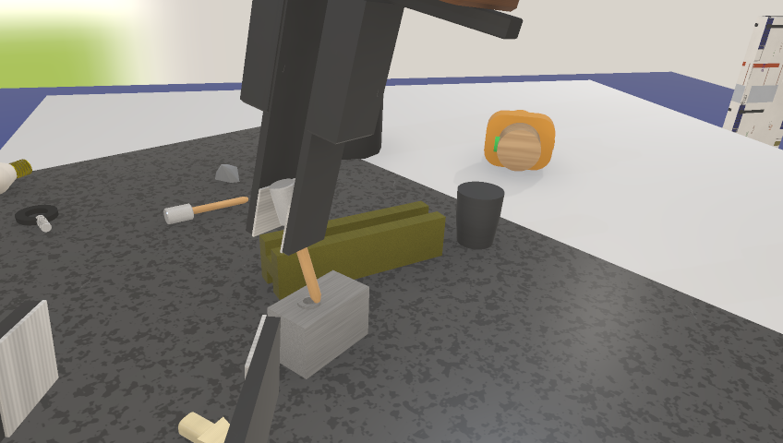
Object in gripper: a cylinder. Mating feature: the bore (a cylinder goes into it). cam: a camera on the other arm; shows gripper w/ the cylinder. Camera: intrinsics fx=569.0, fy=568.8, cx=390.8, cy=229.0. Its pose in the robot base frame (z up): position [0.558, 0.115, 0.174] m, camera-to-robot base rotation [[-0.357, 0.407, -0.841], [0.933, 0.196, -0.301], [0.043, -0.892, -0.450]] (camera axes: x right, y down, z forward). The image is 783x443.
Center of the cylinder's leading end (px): (317, 301)
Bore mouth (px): (309, 300)
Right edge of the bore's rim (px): (315, 299)
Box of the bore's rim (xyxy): [302, 296, 315, 303]
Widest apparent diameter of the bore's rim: 13 px
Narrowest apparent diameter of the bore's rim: 7 px
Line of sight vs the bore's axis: 56°
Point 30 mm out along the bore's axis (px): (307, 239)
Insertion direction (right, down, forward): [-0.04, 0.89, 0.45]
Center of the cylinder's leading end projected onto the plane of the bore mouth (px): (317, 303)
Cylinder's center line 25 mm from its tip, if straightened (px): (316, 250)
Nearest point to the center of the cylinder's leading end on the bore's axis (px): (309, 297)
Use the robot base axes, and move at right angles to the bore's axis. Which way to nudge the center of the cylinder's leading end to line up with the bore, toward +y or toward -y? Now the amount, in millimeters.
-y, 4.4 mm
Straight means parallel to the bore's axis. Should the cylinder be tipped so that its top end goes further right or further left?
right
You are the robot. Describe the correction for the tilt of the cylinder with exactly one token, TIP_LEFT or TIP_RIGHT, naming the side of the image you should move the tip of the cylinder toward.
TIP_LEFT
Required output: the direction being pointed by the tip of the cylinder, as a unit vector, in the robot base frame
[-0.08, 0.22, -0.97]
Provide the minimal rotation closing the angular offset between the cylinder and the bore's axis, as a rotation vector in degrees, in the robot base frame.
[-13, -5, 0]
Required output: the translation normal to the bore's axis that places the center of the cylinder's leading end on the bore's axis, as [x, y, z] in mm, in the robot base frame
[-0.8, -4.4, 0.0]
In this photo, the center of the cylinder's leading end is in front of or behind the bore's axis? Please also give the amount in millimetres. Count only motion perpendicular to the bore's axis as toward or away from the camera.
In front, 2.8 mm
